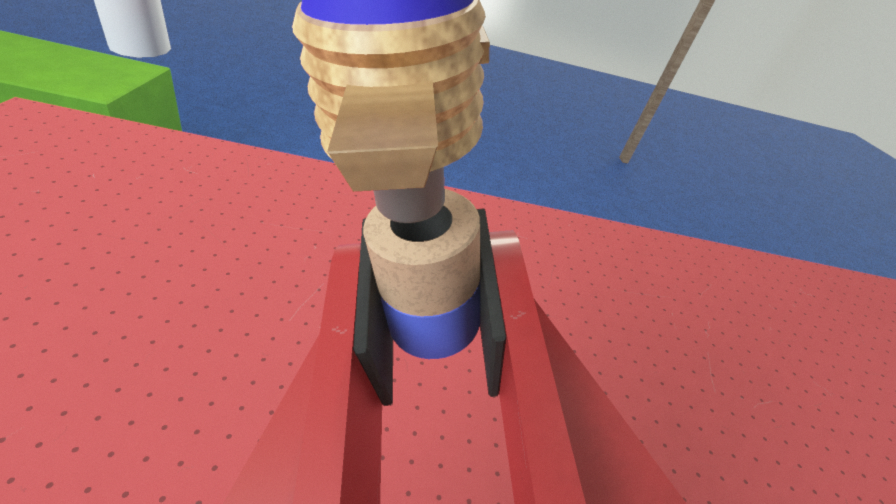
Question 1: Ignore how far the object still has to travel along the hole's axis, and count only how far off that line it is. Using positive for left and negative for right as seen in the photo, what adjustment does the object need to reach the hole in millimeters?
-1.0 mm
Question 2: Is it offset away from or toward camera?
Toward
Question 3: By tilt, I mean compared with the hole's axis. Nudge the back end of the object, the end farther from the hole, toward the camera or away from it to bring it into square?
Toward the camera
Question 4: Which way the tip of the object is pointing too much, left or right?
It points too much to the left.
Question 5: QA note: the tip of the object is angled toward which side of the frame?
Left
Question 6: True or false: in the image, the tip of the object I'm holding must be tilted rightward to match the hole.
True
